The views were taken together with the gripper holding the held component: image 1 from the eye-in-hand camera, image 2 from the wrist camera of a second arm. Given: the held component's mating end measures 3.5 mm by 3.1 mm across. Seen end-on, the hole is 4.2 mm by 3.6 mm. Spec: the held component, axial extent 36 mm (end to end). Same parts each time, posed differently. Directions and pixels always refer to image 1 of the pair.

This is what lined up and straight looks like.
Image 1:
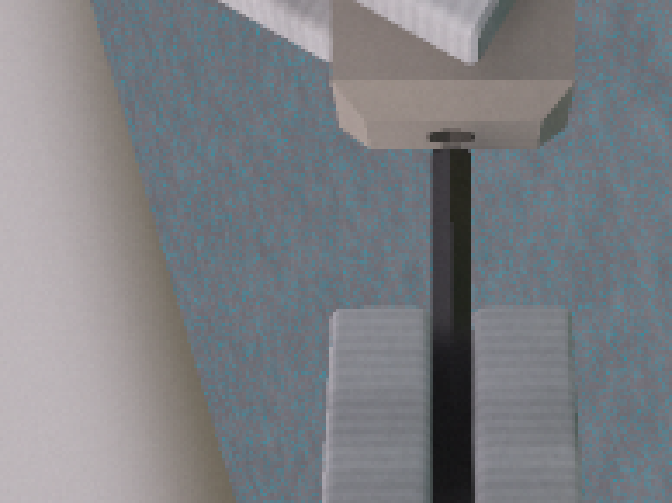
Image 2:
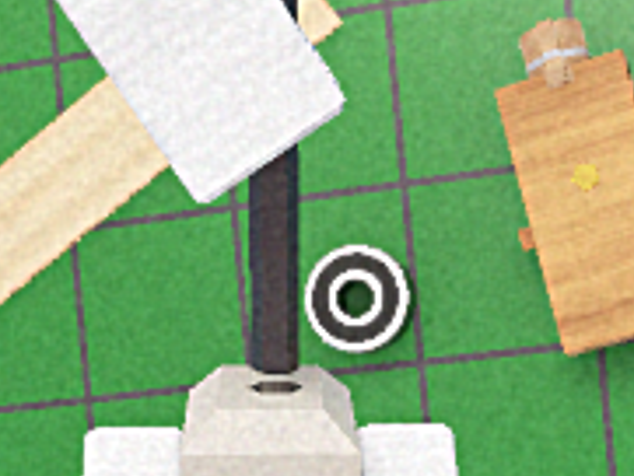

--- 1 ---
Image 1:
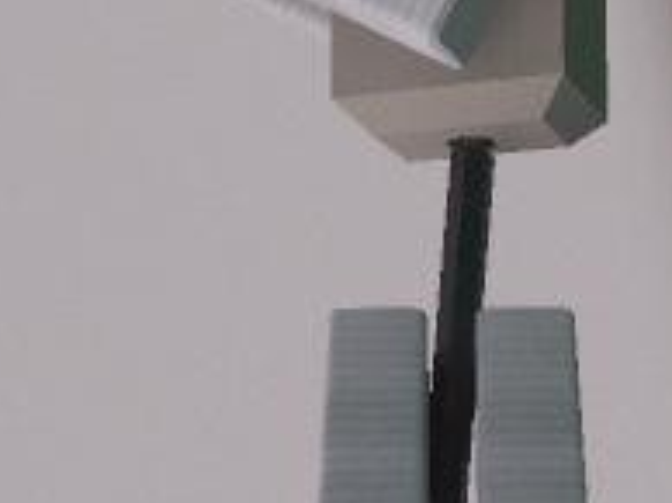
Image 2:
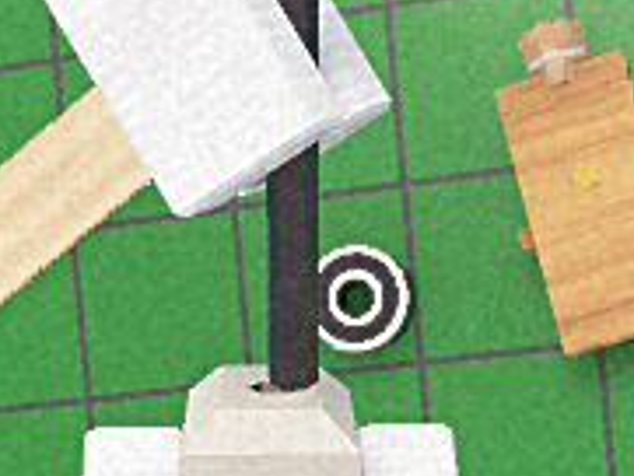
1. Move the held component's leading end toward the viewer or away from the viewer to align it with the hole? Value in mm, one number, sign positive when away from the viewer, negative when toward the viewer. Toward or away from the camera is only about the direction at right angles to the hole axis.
-1.3
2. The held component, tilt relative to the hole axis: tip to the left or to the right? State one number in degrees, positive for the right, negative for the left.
+5
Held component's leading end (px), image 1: (473, 152)
